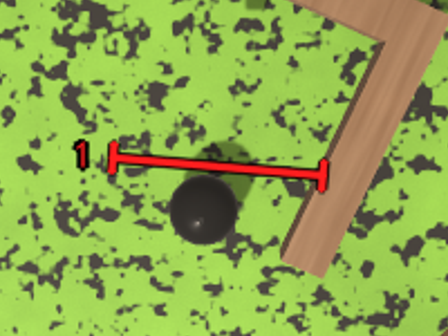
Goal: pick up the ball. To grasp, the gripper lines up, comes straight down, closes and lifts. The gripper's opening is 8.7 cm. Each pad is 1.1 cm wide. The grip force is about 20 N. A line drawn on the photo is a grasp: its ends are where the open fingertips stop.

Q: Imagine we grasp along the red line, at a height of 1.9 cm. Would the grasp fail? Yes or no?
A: Yes
